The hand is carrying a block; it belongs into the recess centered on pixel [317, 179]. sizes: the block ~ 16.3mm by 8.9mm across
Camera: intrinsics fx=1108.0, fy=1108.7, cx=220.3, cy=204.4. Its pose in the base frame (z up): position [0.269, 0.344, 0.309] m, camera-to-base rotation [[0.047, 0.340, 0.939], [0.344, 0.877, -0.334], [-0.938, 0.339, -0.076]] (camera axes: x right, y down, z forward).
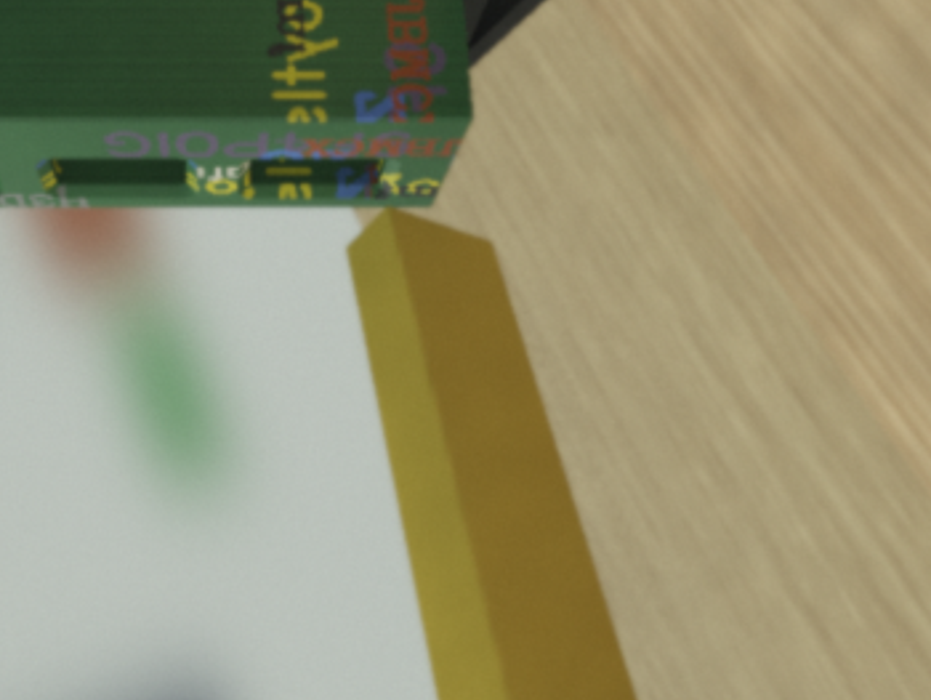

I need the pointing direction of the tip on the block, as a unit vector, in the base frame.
[0.36, -0.91, -0.23]
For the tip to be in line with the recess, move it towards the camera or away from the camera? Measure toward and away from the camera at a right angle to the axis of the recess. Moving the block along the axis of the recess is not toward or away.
Away
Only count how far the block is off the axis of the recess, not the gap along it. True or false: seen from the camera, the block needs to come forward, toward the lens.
False
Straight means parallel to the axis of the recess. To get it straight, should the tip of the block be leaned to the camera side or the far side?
Lean it 18.3° to the camera side.
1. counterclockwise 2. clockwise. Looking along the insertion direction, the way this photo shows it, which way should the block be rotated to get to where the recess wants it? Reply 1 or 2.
1
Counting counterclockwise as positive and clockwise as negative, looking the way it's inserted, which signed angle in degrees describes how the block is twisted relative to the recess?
-30.9°
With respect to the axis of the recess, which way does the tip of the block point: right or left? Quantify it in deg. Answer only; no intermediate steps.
7.4 degrees left
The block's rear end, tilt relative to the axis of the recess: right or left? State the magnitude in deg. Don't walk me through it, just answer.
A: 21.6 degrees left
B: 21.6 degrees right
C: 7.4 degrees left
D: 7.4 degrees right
D
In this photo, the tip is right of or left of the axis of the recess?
Right
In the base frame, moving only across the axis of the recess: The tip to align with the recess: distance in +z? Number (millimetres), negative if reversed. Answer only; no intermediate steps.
11.2
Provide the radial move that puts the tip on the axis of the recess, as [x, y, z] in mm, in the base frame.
[2.6, -4.0, 11.2]
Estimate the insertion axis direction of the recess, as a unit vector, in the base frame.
[0.04, -0.94, -0.34]
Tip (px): [418, 244]
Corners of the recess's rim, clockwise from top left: [250, 163], [390, 163], [379, 194], [248, 194]
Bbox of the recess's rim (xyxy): [248, 163, 390, 194]
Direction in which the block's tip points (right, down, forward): [-0.08, -0.75, 0.66]
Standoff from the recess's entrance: 9.9 mm
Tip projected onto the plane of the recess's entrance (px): [413, 169]
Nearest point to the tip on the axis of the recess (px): [319, 252]
